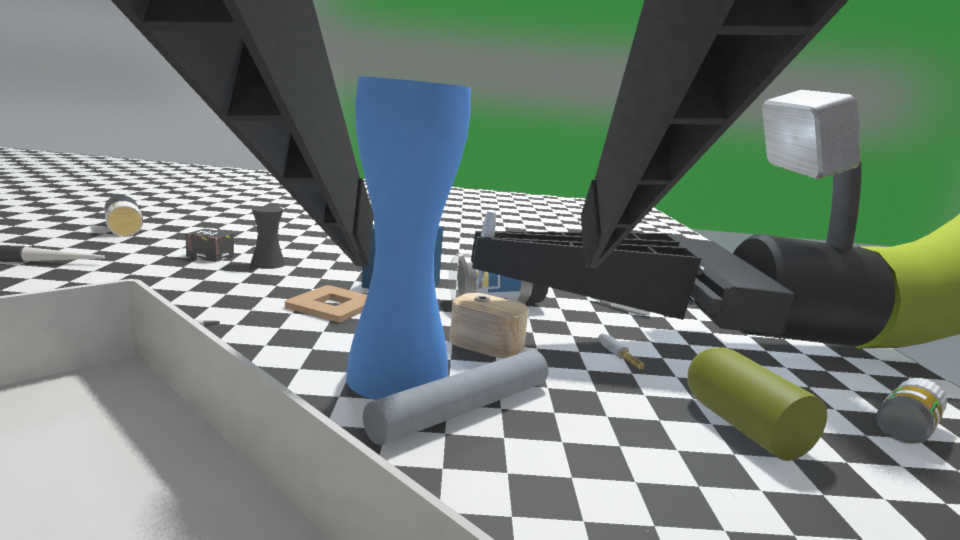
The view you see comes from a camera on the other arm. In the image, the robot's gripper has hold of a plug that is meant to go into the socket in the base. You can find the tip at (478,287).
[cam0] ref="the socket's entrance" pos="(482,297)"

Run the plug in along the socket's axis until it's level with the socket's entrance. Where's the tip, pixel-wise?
(477,297)
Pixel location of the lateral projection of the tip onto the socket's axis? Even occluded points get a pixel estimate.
(483,288)
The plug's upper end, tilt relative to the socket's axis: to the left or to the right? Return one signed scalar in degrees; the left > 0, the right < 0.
-4.0
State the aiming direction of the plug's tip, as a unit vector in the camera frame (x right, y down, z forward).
[-0.16, 0.93, 0.32]
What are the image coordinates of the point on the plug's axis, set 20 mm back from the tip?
(484,254)
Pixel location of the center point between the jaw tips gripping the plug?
(473,249)
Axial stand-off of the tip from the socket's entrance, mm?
6 mm
